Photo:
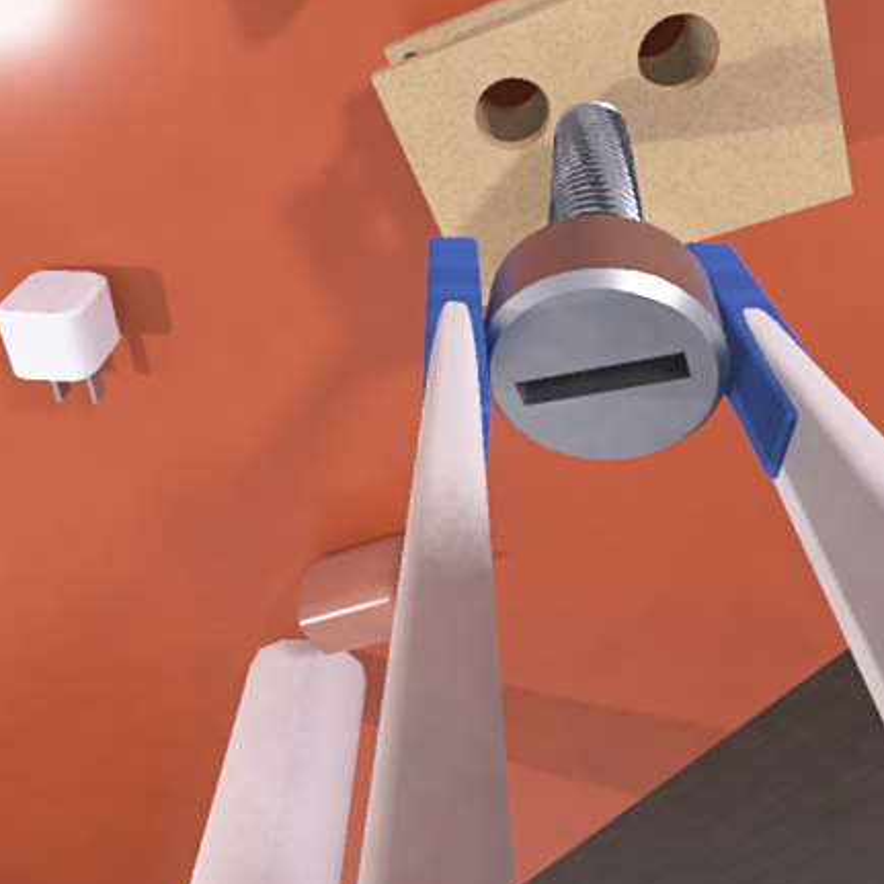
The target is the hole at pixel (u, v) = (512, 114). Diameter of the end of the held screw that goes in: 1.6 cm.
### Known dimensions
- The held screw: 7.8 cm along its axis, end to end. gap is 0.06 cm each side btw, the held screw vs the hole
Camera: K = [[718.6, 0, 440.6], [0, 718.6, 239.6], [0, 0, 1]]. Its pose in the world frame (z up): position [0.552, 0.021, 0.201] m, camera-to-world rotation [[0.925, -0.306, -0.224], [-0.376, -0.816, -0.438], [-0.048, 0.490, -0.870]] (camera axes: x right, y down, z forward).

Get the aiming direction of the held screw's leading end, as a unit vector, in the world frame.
[0.12, -0.02, -0.99]

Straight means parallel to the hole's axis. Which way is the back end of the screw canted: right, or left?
It's canted left.

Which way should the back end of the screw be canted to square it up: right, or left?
It should be canted right.

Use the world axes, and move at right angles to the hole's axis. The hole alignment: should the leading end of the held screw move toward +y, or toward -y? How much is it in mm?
7 mm +y

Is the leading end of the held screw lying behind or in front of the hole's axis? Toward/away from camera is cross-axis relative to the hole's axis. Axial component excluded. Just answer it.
Behind

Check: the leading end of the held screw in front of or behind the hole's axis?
Behind

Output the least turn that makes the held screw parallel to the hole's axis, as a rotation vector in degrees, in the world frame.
[1, 7, 0]

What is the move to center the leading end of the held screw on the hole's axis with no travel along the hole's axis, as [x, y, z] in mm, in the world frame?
[-15.0, 6.8, 0.0]

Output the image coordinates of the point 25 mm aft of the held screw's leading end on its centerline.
[593, 186]

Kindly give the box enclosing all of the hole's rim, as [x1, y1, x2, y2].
[474, 77, 550, 150]

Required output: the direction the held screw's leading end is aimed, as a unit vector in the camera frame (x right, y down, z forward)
[0.16, -0.51, 0.85]

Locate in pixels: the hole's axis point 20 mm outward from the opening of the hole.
[516, 148]

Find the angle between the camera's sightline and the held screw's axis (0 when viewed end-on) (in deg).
22.3

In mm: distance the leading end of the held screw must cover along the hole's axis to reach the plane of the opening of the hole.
10 mm

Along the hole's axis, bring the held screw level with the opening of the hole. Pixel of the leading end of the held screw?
[585, 118]

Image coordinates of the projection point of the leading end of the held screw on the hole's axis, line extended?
[514, 130]

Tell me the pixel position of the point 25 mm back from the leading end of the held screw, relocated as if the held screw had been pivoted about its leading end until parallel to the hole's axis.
[609, 183]
